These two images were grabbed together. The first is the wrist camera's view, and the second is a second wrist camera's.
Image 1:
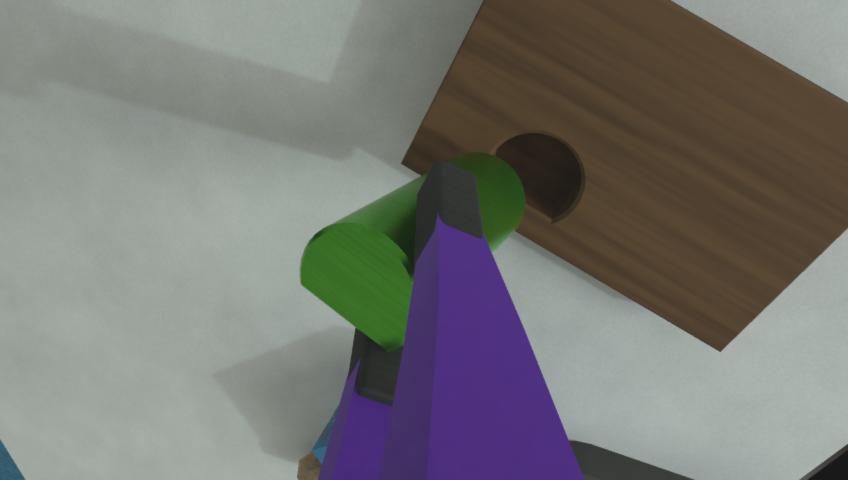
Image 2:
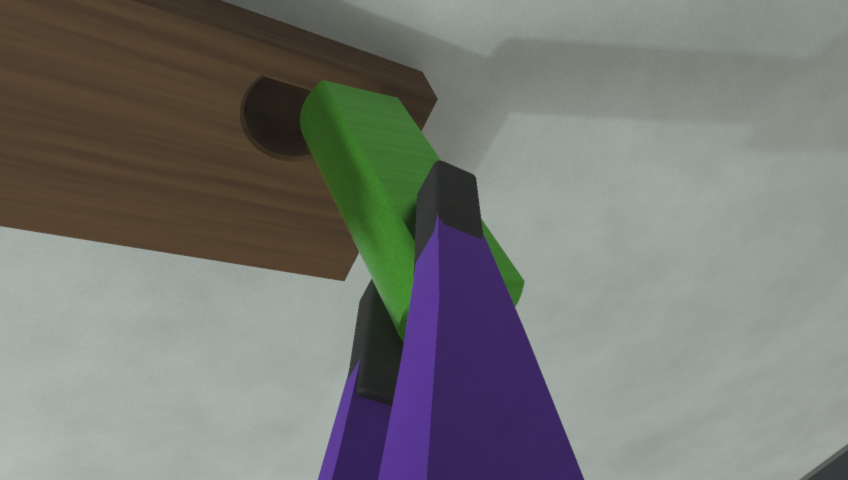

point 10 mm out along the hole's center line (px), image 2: (300,138)
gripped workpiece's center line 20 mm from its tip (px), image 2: (380,165)
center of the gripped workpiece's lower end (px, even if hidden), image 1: (480,198)

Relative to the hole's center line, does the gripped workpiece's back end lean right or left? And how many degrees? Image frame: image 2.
8° right
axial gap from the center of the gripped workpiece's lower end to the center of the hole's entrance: 7.4 mm
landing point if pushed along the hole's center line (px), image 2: (344,97)
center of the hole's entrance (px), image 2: (296,116)
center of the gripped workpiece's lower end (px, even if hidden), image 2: (349,112)
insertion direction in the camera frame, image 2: [-0.25, -0.65, 0.72]

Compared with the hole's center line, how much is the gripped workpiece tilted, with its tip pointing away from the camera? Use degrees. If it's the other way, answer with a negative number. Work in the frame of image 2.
-7

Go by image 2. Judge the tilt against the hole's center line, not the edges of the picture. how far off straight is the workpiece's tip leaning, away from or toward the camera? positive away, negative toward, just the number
-7°
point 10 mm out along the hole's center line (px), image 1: (527,194)
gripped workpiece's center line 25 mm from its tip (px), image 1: (440,228)
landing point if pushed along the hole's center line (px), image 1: (485,187)
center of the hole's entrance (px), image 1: (532,180)

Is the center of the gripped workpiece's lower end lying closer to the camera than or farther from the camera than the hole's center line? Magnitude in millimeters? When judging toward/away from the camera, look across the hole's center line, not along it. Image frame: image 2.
1.9 mm closer

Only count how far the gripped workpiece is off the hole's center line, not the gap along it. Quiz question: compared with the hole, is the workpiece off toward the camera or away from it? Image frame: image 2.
Toward it
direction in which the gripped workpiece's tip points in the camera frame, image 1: [0.42, -0.31, 0.85]

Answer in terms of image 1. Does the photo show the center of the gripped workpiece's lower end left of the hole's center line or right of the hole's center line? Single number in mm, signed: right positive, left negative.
-10.1

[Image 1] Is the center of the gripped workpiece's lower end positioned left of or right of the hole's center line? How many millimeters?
10.1 mm left

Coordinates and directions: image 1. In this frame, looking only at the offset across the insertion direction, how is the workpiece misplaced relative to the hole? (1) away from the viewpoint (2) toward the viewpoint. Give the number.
1

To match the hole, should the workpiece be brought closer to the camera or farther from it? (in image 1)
Closer
